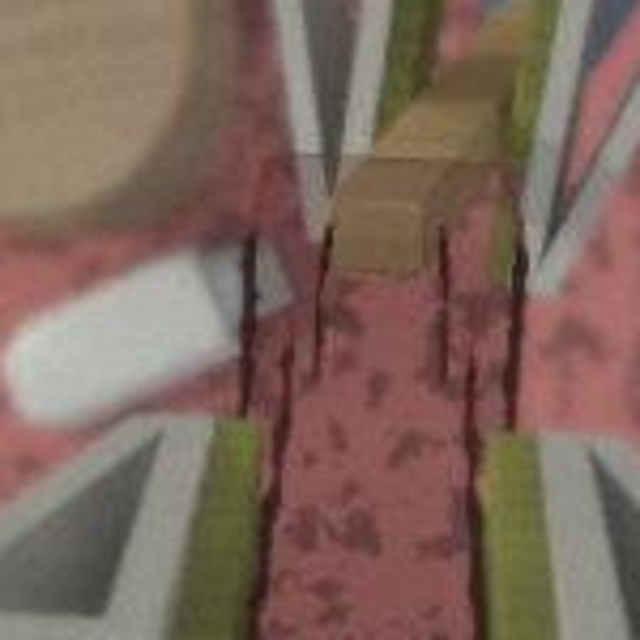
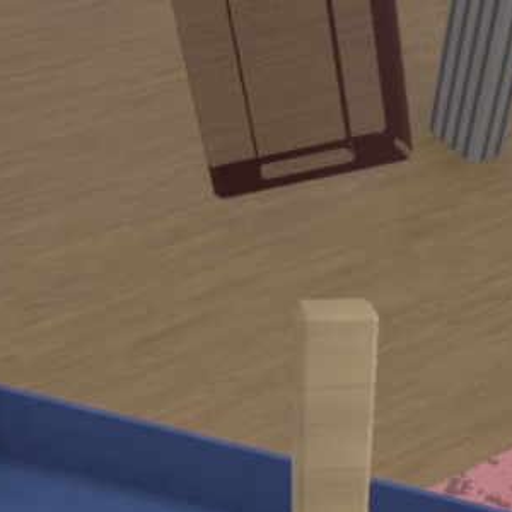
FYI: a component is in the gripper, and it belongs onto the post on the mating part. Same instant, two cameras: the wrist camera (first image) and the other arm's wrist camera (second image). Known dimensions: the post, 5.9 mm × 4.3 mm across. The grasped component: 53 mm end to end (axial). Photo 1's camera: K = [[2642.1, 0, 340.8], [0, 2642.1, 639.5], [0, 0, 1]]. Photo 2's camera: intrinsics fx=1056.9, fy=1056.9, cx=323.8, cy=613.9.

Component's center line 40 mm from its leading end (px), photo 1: (369, 577)

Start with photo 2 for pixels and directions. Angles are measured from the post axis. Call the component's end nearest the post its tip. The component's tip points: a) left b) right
b

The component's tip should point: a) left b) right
a
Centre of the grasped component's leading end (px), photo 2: (305, 163)
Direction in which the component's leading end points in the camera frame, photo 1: [0.03, -0.42, 0.91]

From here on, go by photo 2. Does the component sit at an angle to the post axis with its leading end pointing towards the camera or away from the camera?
Away

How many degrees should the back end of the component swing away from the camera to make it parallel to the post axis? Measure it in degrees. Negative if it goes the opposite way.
2.0
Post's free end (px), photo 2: (336, 305)
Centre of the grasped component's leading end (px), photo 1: (384, 266)
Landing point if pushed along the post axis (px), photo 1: (424, 213)
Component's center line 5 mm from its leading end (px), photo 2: (291, 82)
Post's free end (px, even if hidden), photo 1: (374, 238)

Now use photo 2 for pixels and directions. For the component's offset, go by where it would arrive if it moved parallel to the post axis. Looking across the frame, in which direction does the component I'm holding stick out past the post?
To the left.

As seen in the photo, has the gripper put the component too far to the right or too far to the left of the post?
It has put it too far to the left.
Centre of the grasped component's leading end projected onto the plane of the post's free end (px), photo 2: (302, 313)
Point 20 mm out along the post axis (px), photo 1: (285, 350)

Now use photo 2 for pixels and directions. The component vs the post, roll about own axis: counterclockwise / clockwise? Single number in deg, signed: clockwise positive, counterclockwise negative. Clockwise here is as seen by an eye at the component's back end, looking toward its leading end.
1.5
